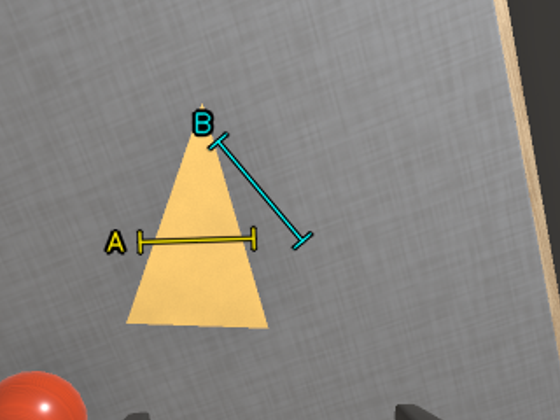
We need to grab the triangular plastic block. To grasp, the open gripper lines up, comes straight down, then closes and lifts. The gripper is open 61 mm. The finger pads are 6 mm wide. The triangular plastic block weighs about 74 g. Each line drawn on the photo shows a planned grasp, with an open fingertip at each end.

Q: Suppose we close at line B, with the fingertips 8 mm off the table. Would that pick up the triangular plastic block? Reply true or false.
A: false
